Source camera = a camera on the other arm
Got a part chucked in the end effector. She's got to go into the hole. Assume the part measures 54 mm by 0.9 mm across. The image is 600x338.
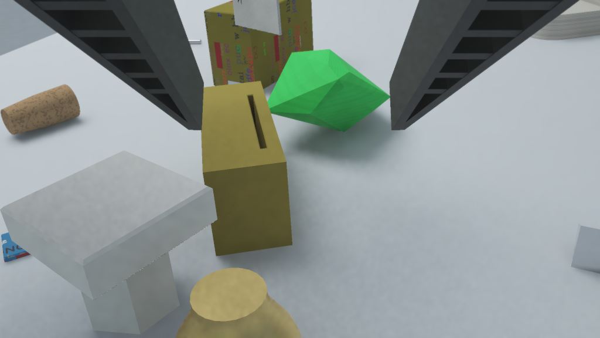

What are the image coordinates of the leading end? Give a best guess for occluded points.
(256, 29)

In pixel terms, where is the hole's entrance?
(256, 118)

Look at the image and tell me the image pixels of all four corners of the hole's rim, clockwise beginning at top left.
(247, 95), (252, 94), (267, 147), (260, 148)

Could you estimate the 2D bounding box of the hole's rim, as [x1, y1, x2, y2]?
[247, 94, 267, 148]

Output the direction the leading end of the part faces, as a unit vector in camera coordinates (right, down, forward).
[0.08, 0.94, 0.34]

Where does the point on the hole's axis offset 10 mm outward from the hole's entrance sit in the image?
(254, 96)

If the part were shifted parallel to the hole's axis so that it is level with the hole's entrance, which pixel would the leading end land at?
(264, 117)

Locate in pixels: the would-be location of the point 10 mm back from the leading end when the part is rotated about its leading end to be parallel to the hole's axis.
(253, 3)

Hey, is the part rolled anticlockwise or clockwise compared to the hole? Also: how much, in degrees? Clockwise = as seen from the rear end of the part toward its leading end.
14° anticlockwise

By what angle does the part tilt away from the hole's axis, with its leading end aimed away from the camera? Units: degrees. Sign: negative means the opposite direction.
-9

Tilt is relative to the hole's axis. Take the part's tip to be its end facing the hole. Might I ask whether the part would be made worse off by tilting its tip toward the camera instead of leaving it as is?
Yes

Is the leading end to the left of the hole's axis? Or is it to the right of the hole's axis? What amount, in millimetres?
3 mm right

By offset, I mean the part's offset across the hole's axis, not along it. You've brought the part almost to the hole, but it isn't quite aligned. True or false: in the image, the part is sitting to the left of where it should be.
False
